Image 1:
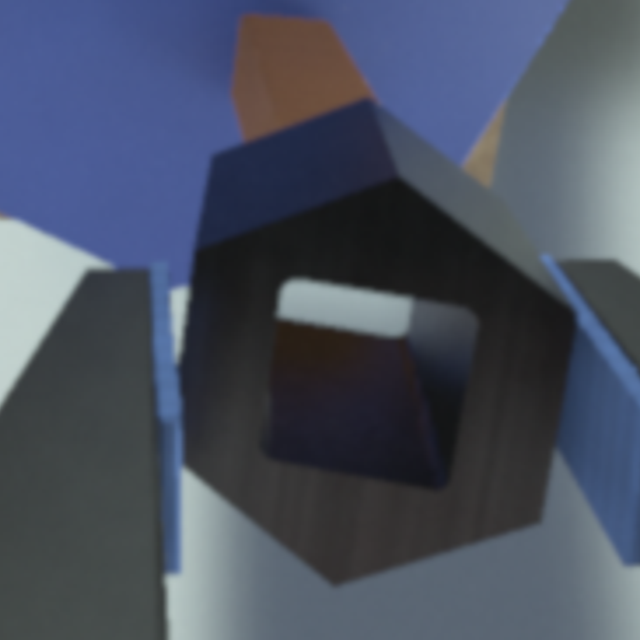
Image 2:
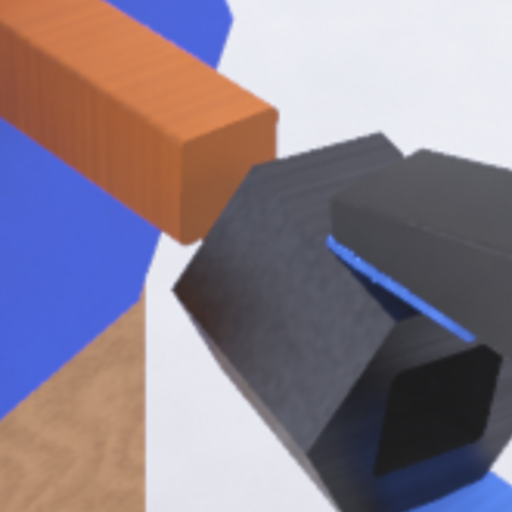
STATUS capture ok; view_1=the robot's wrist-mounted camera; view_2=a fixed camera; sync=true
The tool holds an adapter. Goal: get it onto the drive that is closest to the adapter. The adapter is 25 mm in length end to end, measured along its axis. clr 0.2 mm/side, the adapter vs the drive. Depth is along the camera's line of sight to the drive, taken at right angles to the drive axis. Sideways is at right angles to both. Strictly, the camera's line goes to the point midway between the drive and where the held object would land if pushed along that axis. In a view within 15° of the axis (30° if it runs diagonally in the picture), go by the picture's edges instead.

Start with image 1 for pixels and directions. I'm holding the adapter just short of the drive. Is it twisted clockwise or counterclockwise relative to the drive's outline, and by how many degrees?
Clockwise, 2 degrees.
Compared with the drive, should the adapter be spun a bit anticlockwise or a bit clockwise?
anticlockwise
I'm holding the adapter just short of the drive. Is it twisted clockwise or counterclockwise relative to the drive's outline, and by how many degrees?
Clockwise, 2 degrees.
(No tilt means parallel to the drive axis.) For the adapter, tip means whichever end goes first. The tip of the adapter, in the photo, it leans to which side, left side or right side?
right
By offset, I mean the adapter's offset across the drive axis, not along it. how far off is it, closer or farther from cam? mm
closer, 2 mm
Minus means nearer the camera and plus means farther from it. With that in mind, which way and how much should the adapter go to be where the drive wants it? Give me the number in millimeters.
+2 mm
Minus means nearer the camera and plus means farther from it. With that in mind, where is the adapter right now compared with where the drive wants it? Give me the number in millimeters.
-2 mm
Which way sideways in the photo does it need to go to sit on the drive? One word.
right
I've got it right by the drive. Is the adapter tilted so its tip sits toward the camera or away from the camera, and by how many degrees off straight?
Tip away from the camera, 10°
